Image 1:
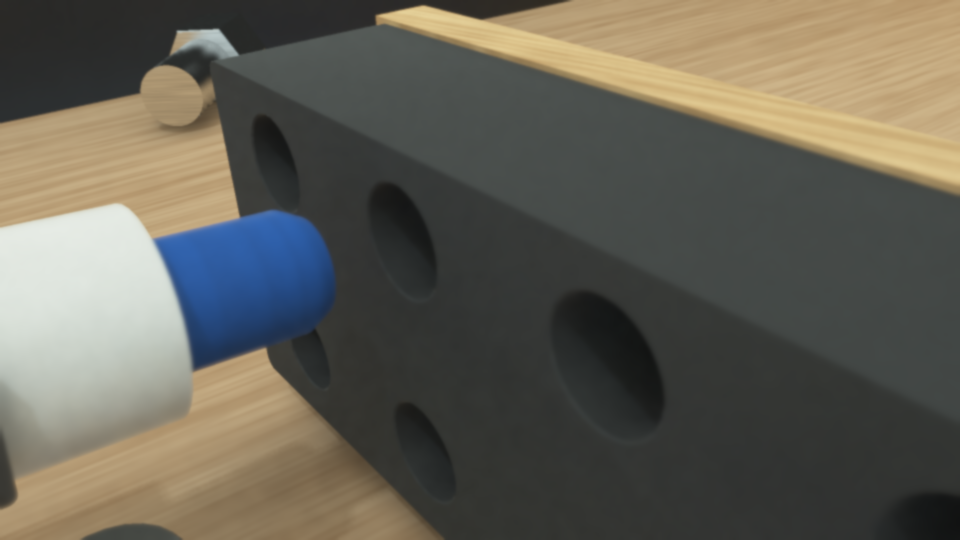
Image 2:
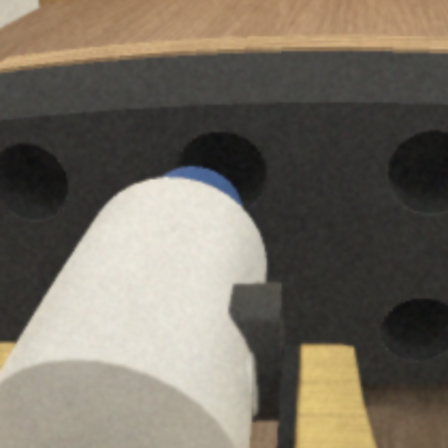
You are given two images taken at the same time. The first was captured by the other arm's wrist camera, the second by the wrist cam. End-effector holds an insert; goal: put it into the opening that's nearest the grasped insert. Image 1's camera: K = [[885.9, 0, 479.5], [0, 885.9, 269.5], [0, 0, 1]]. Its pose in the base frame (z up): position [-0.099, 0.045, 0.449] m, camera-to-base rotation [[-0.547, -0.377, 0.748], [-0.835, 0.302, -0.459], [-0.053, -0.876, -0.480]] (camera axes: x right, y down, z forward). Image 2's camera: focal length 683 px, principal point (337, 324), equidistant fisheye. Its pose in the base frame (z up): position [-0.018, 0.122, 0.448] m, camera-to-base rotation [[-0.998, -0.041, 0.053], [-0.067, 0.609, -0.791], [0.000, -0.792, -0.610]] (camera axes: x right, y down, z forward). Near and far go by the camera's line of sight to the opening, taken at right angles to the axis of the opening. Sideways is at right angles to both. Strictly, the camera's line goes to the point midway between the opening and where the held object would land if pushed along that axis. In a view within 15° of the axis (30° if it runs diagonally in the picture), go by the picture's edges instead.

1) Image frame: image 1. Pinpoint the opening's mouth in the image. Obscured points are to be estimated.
(400, 242)

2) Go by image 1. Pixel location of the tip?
(309, 266)

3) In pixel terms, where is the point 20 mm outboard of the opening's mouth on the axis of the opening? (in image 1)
(287, 284)

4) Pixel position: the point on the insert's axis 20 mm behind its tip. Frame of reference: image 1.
(183, 302)

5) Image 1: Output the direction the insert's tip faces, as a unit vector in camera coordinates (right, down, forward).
[0.77, -0.26, 0.58]

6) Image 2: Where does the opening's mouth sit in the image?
(221, 174)

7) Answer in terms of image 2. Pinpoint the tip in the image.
(196, 206)

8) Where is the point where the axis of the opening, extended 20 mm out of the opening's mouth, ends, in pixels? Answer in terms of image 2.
(206, 218)

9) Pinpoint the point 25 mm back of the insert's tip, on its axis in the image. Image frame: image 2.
(175, 262)

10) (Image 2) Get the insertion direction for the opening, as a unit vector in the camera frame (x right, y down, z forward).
[0.00, -0.61, 0.79]

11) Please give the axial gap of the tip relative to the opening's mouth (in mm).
15

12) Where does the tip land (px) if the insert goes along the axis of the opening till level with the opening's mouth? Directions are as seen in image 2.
(208, 174)

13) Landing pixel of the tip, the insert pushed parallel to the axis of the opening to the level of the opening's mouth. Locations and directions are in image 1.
(391, 236)

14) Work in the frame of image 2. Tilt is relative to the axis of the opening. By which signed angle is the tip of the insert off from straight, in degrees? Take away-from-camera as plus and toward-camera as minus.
+6°

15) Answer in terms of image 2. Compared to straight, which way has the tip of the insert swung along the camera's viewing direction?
Away from the camera

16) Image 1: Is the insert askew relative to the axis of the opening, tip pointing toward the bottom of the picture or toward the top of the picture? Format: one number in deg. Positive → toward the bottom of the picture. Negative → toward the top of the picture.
+4

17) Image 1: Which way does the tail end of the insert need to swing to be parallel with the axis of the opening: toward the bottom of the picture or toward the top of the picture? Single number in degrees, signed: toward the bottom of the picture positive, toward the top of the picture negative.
+4
